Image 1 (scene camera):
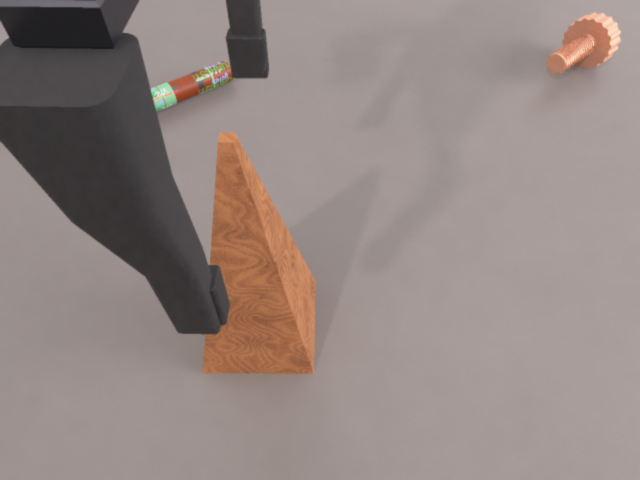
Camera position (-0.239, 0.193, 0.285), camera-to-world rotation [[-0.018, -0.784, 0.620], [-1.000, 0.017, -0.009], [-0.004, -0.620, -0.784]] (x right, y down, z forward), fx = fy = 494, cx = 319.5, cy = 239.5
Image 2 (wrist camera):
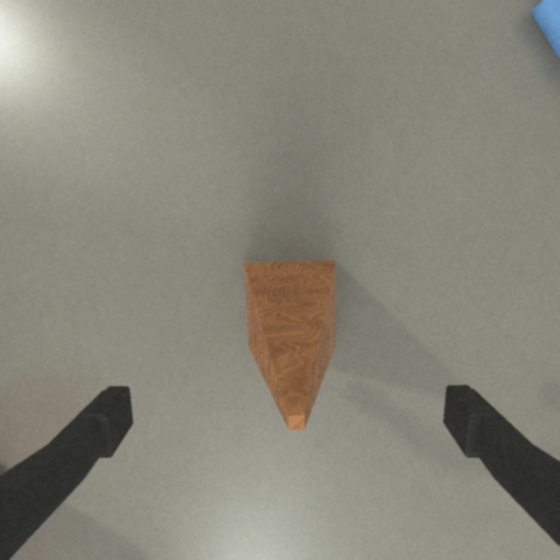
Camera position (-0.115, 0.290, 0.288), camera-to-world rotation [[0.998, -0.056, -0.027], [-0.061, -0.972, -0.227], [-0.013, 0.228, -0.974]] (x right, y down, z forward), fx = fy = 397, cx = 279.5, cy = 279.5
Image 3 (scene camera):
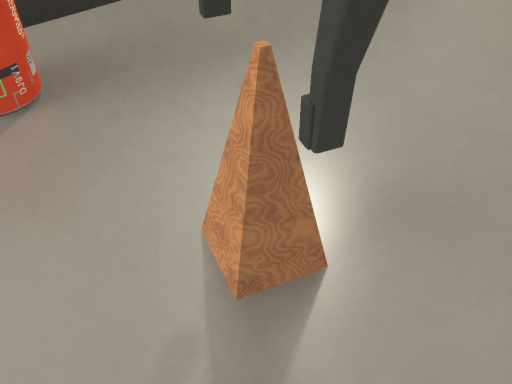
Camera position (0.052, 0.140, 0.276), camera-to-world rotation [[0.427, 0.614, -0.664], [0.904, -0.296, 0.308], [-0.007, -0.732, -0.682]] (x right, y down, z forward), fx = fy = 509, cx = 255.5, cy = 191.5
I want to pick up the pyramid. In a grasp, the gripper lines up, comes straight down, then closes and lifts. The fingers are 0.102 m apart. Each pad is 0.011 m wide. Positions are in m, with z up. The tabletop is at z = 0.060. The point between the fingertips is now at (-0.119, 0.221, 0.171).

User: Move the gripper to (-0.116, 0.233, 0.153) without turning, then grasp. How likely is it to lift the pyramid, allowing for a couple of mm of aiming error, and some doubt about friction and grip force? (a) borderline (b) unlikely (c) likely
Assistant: a
